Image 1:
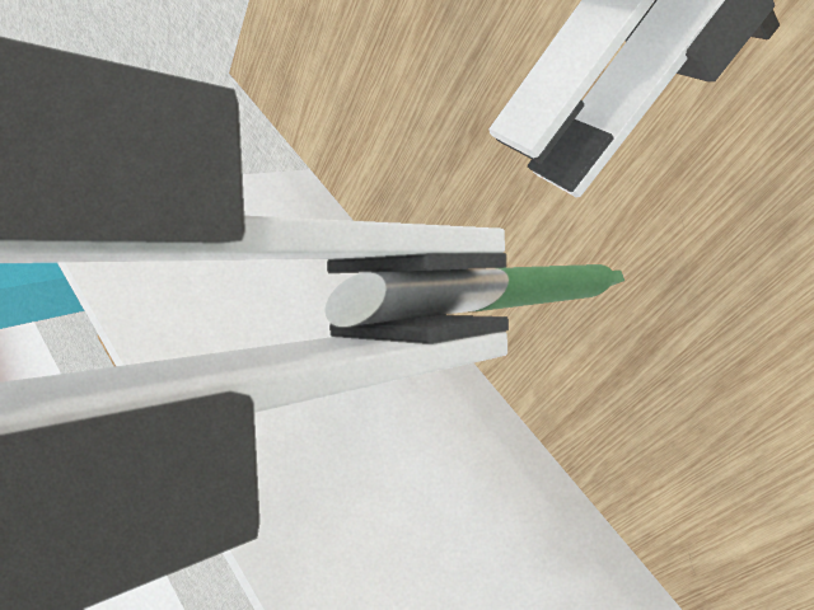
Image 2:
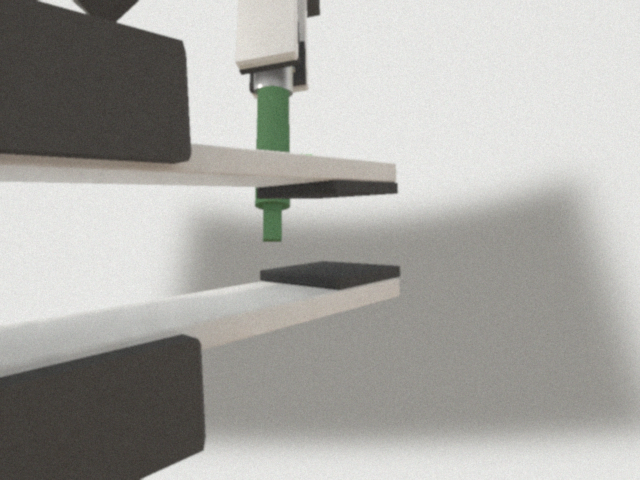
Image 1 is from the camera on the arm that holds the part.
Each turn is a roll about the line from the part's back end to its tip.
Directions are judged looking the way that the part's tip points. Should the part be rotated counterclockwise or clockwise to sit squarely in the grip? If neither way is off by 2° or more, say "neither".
clockwise
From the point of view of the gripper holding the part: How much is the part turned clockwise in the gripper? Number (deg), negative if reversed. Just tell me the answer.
-20
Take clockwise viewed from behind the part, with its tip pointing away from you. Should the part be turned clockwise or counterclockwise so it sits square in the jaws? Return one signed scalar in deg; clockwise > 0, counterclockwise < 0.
+20
